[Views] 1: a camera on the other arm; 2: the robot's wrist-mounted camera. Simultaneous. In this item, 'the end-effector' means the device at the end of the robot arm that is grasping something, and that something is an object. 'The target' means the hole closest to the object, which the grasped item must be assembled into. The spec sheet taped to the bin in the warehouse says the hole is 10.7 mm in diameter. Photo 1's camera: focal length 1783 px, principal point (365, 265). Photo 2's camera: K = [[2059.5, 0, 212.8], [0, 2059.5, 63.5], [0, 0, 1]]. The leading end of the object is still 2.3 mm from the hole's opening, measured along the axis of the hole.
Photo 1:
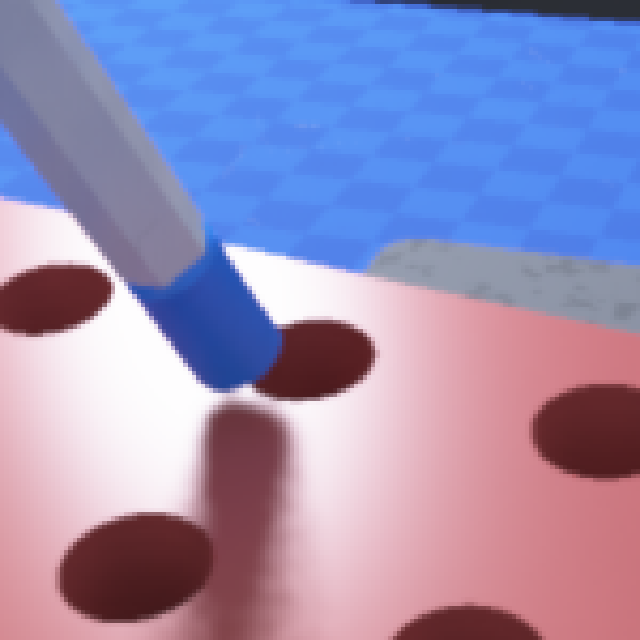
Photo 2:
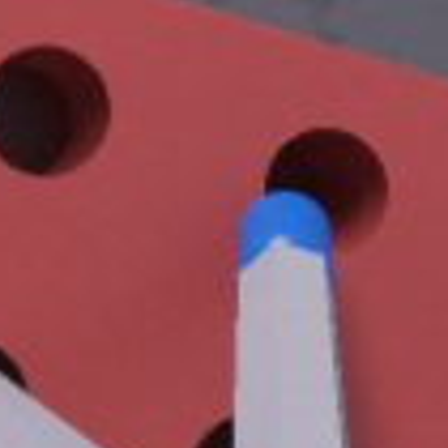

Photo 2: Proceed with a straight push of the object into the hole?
No. Tilt the object's rear end 13° to the right and 17° toward the top of the picture, pivoting on its leading end. Move the object 4.2 mm to the right and 3.4 mm toward the top of the picture. Then slide it straight in.
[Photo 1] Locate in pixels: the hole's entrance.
(307, 358)
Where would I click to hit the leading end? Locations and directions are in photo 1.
(241, 359)
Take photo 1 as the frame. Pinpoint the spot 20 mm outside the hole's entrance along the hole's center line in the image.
(276, 134)
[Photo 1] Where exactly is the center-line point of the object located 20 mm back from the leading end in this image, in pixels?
(119, 189)
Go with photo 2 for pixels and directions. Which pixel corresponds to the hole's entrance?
(326, 191)
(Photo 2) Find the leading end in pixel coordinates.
(284, 232)
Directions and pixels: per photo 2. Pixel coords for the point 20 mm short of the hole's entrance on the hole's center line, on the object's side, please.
(396, 189)
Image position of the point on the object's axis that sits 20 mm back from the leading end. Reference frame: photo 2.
(287, 317)
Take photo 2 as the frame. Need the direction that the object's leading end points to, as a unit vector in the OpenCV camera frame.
[0.02, -0.23, 0.97]
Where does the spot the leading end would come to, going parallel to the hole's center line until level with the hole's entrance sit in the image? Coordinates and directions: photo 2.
(277, 232)
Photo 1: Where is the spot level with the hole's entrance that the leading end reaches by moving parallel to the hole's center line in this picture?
(245, 382)
